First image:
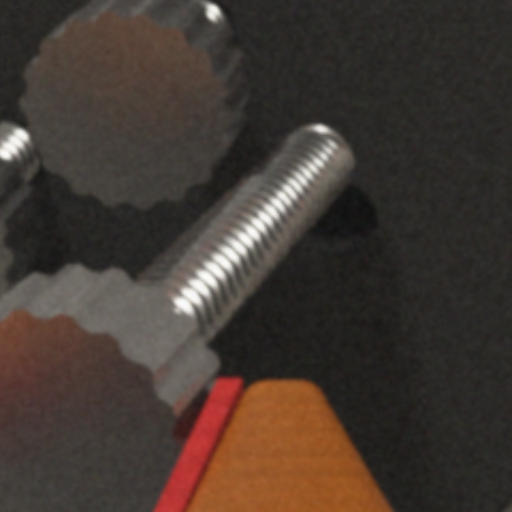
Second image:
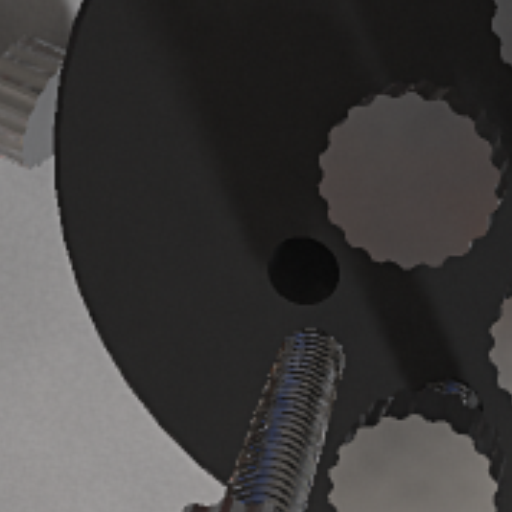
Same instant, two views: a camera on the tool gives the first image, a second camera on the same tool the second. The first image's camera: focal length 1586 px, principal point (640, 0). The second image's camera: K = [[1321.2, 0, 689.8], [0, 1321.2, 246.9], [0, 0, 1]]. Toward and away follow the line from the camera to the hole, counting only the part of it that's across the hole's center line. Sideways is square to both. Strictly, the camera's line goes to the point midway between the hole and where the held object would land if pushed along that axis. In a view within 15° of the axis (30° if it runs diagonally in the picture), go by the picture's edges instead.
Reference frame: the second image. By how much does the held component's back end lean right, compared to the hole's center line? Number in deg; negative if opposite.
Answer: 8
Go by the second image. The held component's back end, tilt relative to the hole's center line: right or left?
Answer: right
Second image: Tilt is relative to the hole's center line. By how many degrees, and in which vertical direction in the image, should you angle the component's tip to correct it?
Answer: 3° down
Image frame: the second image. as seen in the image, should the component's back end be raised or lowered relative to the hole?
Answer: it should be raised.
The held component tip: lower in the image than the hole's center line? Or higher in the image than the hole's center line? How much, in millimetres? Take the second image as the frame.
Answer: lower, 6.9 mm
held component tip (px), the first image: (318, 160)
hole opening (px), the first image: (336, 219)
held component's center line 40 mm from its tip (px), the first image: (84, 402)
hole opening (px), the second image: (303, 271)
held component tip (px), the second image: (312, 356)
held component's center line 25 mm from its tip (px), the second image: (268, 492)
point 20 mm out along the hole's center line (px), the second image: (234, 347)
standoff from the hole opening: 4.3 mm
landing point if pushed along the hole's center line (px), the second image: (324, 339)
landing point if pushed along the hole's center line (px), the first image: (328, 139)
